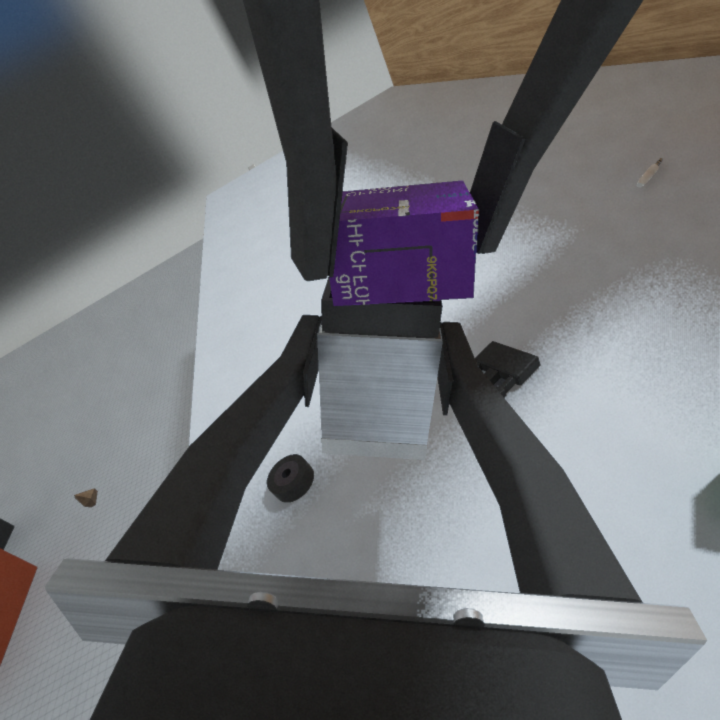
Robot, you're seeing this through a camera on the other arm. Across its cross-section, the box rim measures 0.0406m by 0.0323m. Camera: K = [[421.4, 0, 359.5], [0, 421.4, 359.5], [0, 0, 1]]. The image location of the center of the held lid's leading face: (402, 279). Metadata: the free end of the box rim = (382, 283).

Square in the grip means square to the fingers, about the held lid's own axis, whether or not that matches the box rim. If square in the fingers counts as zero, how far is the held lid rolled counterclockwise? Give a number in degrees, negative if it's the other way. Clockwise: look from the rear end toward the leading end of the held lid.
-31

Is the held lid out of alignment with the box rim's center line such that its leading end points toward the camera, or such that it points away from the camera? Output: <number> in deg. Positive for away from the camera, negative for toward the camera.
+1

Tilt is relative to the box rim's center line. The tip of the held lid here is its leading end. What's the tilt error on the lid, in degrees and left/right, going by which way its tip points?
7° right

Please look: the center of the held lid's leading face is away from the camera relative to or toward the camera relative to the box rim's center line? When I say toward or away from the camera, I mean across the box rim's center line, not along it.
toward

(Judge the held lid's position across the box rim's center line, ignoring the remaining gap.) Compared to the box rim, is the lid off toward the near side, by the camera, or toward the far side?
Toward the near side, 3 mm.
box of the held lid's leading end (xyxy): [333, 255, 473, 306]
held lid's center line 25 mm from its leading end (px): (398, 206)
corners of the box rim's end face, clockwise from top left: (332, 264), (435, 268), (442, 306), (320, 300)
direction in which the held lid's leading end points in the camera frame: [0.10, 0.82, 0.56]
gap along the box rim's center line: 3 mm
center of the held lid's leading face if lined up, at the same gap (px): (382, 275)
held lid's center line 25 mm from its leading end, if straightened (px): (408, 206)
